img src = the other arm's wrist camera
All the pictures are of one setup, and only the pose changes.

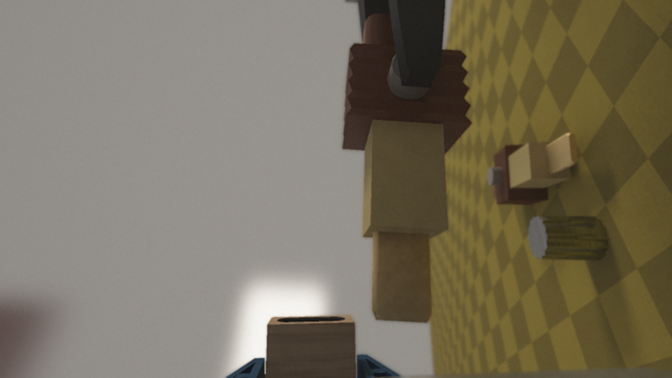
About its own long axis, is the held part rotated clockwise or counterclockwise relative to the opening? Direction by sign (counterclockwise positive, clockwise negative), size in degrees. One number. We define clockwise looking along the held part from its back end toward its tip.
-2
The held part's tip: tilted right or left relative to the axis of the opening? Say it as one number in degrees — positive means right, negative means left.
-3
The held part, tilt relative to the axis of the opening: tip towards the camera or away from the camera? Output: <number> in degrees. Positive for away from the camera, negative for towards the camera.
-7
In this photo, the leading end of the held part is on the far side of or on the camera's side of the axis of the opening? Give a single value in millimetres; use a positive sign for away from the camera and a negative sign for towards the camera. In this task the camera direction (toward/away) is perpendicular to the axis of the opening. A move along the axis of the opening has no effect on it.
-5.4

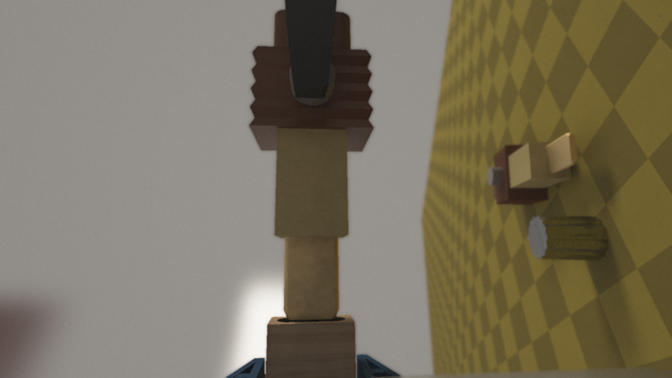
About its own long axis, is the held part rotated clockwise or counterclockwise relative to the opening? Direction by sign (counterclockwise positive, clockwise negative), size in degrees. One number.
0
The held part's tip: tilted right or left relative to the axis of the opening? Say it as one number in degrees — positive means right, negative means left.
0
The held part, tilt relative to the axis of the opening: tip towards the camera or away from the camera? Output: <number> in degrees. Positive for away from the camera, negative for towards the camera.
0
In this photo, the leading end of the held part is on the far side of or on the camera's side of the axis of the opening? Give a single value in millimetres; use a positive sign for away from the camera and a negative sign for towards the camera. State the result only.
0.0

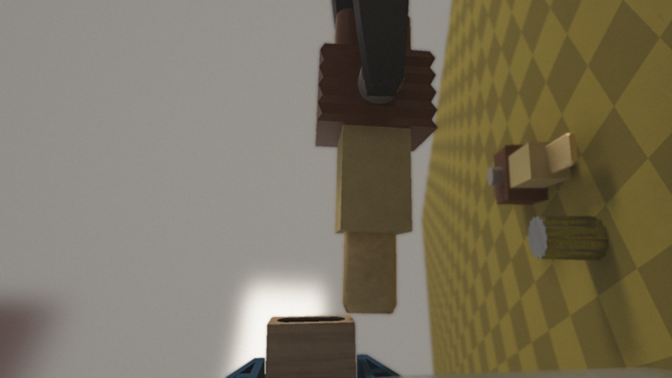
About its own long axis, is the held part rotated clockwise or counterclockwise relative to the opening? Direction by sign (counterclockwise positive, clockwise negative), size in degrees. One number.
1
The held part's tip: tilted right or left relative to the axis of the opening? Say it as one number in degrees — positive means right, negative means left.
-2
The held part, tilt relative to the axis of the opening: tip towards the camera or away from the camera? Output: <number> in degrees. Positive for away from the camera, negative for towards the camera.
0
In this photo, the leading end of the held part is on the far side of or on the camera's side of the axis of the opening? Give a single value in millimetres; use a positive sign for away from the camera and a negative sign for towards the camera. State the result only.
1.2

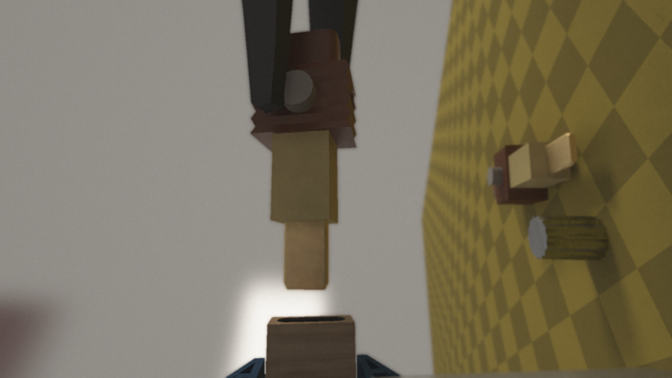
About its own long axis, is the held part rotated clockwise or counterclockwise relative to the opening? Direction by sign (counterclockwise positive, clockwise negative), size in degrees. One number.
-13
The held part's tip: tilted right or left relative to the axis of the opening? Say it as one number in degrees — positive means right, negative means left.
0
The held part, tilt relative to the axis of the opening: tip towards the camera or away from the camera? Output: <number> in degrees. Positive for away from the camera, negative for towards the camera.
0
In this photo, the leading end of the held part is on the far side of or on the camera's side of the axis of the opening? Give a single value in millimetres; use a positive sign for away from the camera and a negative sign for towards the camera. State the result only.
14.6

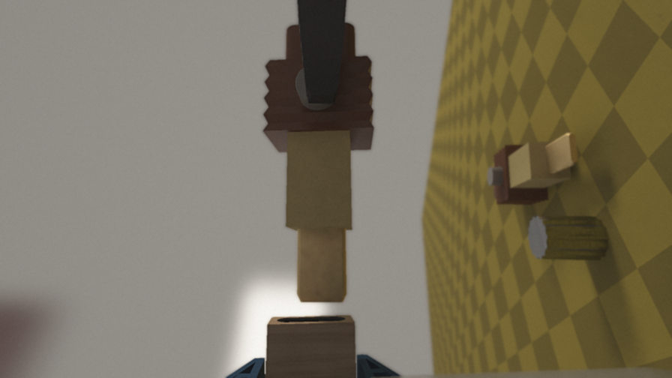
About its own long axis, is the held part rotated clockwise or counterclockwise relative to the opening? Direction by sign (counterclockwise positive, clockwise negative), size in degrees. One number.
-8
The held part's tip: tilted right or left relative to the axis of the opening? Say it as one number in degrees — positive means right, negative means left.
0
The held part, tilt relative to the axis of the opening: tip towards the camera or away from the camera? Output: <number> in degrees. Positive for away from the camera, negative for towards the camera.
0
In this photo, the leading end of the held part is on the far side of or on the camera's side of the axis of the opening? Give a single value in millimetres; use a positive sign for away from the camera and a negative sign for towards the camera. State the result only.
7.8
